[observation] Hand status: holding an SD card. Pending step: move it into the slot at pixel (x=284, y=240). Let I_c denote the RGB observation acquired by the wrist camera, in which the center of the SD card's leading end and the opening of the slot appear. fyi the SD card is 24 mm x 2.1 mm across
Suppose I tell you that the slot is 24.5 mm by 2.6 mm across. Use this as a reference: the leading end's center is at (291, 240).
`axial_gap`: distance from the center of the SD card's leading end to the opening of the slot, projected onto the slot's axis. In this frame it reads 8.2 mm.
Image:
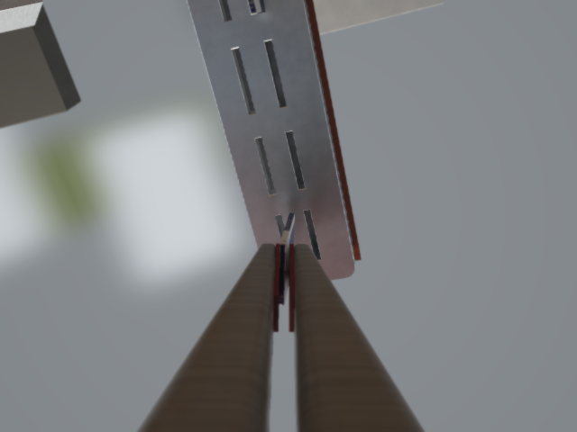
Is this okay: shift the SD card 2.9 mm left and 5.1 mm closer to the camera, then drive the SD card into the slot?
No. That move goes the wrong way. Swing the SD card's rear end 3° right and 5° farther from the camera, pivoting on its leading end. Twist it 14° counterclockwise, as seen from its rear end. Move the SD card 2.9 mm left and 5.1 mm farther from the camera. Then push it straight in.
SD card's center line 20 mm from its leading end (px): (285, 260)
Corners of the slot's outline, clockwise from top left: (275, 216), (281, 215), (293, 264), (287, 265)
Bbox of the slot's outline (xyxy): [275, 215, 293, 265]
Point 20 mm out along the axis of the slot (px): (280, 264)
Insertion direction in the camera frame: [0.07, -0.43, 0.90]
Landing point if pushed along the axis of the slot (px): (292, 231)
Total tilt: 6°
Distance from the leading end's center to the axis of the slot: 5.9 mm
